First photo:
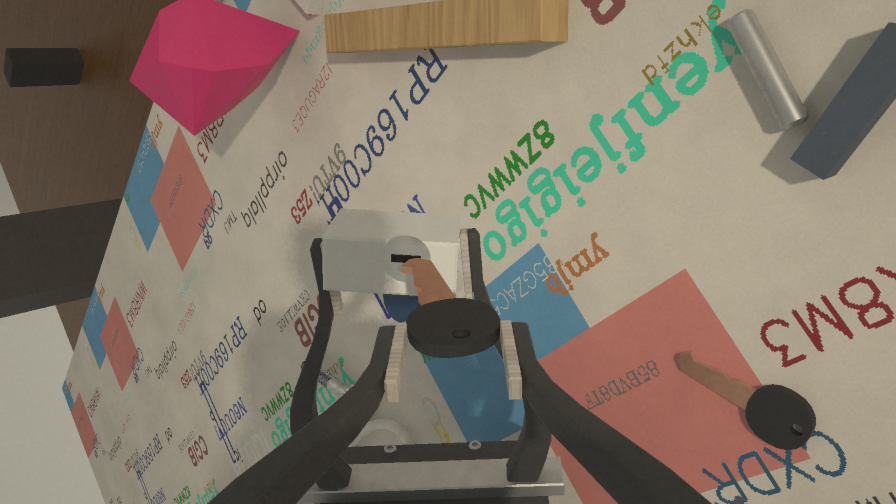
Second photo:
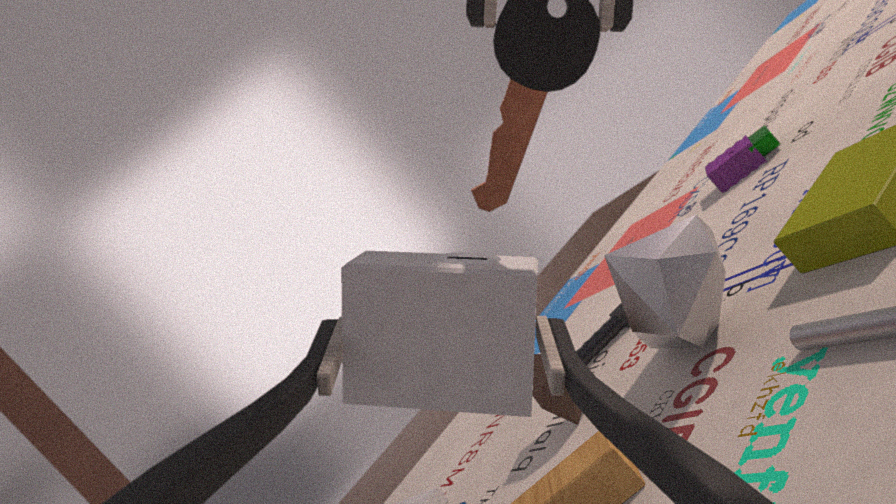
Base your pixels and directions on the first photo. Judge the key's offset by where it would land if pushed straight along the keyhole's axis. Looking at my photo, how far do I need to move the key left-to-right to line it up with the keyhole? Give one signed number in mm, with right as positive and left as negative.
-2.3 mm

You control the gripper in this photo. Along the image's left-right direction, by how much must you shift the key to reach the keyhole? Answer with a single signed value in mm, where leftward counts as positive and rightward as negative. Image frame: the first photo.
+2.3 mm

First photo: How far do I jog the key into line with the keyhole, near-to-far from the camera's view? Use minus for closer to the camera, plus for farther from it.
+3.4 mm

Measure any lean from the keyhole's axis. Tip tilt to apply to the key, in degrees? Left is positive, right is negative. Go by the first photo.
-19°

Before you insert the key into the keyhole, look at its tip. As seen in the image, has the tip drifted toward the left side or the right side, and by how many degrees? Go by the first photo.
The left side, 19 degrees

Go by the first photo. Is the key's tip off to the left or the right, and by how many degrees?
The left, 19°

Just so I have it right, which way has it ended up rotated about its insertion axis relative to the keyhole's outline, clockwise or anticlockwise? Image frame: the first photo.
Anticlockwise
